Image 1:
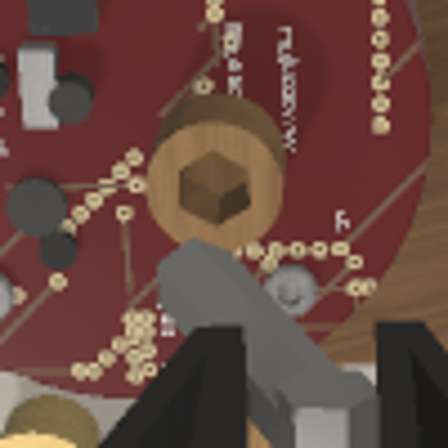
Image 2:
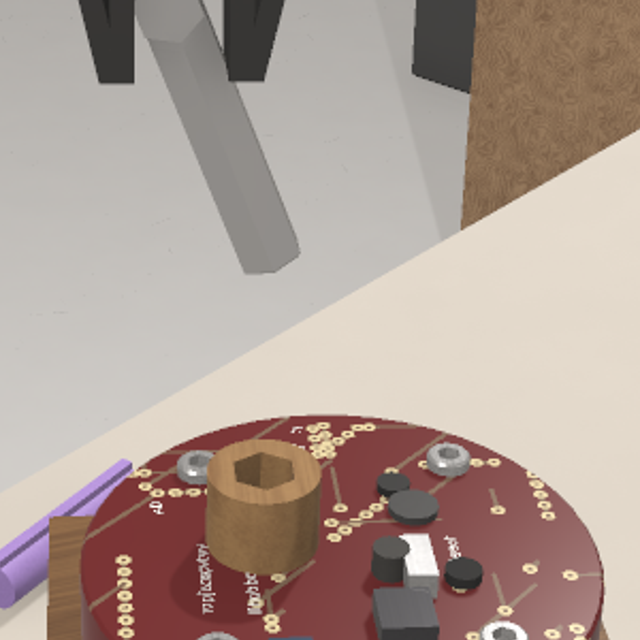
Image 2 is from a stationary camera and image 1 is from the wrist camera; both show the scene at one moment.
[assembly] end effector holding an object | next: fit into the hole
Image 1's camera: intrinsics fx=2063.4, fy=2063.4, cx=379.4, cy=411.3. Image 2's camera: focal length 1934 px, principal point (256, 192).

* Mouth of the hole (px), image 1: (214, 188)
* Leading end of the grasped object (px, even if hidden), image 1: (193, 276)
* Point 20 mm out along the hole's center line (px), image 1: (204, 255)
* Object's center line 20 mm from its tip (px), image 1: (262, 357)
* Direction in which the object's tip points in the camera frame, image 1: [-0.37, -0.41, 0.83]
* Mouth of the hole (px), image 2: (264, 470)
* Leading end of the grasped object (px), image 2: (272, 259)
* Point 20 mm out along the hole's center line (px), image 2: (267, 339)
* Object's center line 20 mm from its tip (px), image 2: (215, 120)
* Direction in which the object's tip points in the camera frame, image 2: [0.34, 0.84, 0.43]
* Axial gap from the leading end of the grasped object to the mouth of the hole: 33.1 mm
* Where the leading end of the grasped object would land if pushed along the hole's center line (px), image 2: (266, 483)
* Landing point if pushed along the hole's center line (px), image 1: (212, 163)
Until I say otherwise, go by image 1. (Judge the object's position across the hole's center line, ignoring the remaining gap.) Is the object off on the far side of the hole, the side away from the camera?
No
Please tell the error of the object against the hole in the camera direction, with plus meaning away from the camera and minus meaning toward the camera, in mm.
-2.9 mm
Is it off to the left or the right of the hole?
left
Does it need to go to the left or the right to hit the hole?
right
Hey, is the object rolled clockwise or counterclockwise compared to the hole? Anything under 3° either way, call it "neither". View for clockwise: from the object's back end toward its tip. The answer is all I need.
neither
